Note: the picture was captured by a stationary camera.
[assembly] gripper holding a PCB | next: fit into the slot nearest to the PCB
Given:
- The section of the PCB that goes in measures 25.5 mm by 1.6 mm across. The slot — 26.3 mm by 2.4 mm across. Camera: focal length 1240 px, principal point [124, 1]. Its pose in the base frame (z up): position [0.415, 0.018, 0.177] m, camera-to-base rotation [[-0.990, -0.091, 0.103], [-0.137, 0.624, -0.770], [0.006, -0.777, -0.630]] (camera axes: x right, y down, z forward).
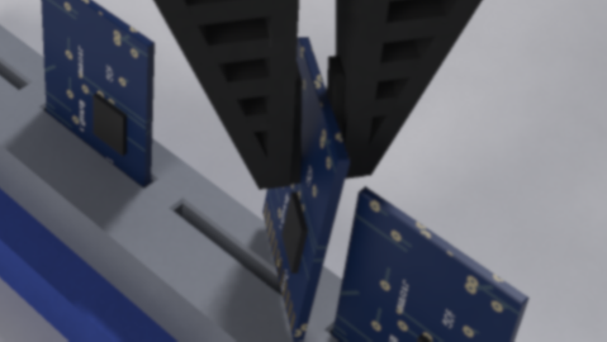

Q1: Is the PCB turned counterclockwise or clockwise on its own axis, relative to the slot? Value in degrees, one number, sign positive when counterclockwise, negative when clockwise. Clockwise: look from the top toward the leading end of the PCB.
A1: -38
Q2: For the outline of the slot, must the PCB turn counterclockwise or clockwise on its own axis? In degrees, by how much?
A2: Counterclockwise, 38°
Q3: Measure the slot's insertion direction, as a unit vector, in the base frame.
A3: [0.00, 0.00, -1.00]
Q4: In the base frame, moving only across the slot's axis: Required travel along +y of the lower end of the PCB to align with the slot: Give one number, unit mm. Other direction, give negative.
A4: -6.1
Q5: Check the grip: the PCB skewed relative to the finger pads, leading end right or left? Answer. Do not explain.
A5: Left
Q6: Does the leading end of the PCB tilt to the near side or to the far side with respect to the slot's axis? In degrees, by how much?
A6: Near side, 3°
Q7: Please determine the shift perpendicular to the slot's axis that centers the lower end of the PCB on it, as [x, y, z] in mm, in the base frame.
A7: [7.2, -6.1, 0.0]
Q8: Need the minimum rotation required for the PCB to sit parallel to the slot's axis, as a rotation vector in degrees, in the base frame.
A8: [-3, 4, 0]
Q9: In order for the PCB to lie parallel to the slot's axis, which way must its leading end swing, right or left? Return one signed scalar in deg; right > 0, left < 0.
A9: 4
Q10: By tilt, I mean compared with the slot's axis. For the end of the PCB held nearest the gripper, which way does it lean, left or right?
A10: right
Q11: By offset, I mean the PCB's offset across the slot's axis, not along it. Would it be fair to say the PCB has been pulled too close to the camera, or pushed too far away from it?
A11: pulled
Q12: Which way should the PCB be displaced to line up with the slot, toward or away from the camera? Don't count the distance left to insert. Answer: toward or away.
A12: away
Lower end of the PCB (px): [281, 273]
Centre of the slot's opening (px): [236, 250]
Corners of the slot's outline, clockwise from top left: [173, 208], [183, 200], [304, 294], [294, 303]
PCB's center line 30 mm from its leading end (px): [314, 130]
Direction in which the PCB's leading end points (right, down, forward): [-0.08, 0.80, 0.60]
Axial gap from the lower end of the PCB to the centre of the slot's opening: 2.9 mm
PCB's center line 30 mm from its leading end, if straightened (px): [300, 135]
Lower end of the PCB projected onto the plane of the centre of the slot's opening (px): [280, 285]
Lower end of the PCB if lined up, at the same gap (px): [237, 238]
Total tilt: 5°
